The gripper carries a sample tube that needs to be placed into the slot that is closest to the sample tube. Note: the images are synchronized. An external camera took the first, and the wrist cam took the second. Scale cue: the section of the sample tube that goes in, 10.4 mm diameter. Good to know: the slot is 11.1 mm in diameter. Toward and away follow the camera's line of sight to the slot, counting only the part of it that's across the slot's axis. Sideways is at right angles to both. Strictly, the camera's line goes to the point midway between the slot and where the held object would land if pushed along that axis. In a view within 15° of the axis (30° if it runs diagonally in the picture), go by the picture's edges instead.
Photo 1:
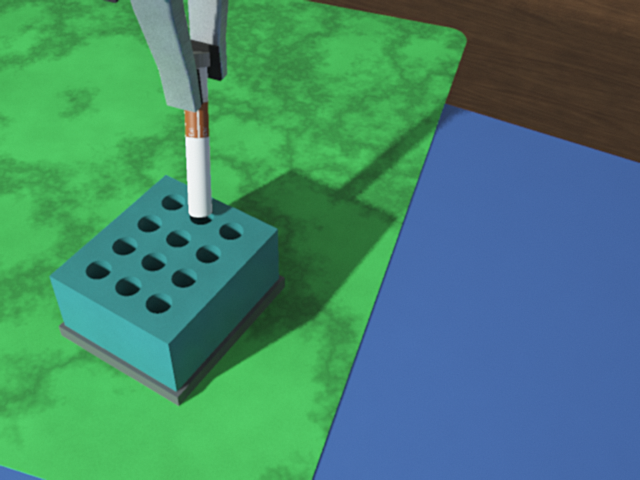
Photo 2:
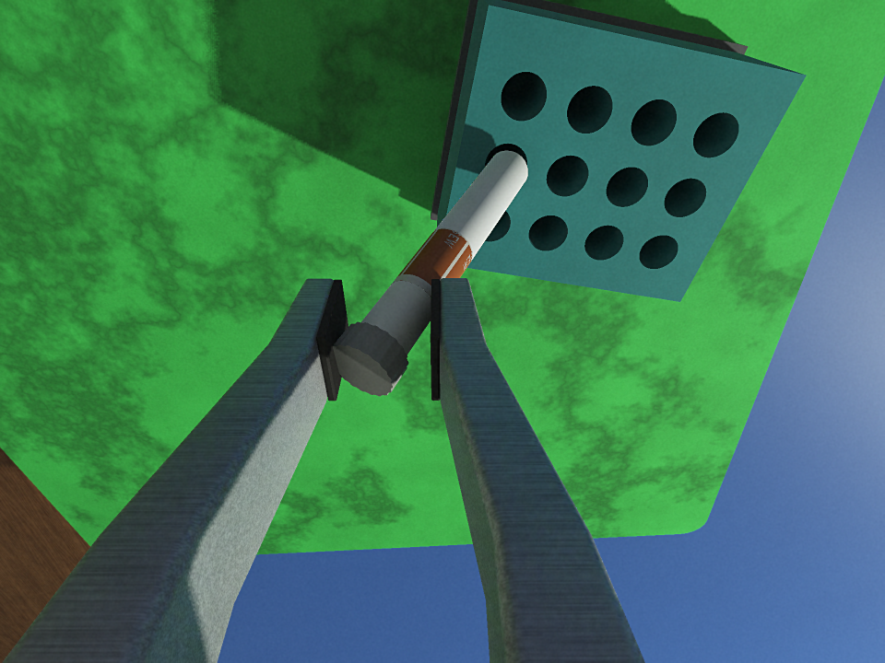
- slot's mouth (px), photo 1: (201, 216)
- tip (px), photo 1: (200, 214)
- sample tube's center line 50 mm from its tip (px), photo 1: (196, 104)
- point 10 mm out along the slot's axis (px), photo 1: (199, 200)
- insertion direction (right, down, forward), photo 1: [-0.02, 0.69, 0.73]
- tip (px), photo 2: (510, 167)
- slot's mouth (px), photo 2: (506, 165)
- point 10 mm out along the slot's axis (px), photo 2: (510, 178)
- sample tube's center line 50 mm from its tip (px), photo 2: (419, 290)
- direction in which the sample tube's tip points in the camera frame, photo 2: [0.44, -0.68, 0.59]
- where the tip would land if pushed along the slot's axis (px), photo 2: (509, 164)
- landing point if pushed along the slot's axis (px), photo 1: (201, 217)

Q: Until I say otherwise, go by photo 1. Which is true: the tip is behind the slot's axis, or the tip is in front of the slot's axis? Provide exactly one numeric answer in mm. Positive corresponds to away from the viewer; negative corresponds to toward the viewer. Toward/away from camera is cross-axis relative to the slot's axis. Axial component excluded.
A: -0.7

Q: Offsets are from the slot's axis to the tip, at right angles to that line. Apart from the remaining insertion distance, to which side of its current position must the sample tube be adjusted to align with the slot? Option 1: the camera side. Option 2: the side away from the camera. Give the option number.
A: 2

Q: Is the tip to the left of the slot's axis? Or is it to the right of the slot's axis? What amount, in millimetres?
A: left, 0.4 mm

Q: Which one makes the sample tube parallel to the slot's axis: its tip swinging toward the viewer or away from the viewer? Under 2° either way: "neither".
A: away

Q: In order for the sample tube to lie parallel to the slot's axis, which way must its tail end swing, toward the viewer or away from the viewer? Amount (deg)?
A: toward, 28.6°
